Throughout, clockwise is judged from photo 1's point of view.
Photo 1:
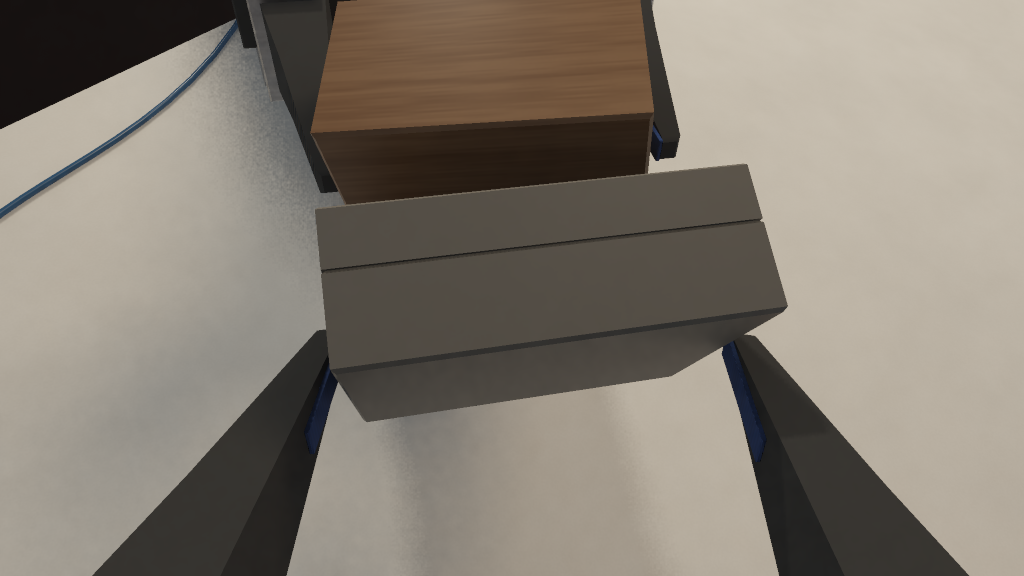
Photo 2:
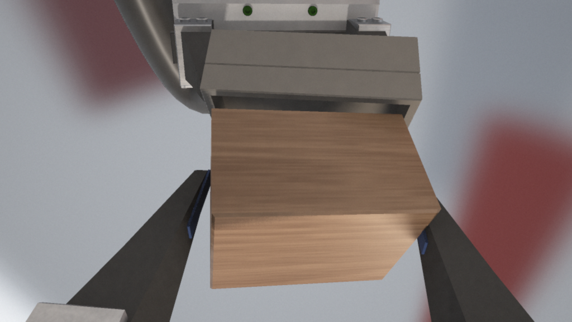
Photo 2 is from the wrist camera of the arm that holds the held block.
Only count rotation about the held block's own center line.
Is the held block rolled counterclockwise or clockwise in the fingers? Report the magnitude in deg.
10° counterclockwise
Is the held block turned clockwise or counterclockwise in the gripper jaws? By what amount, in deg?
10° counterclockwise
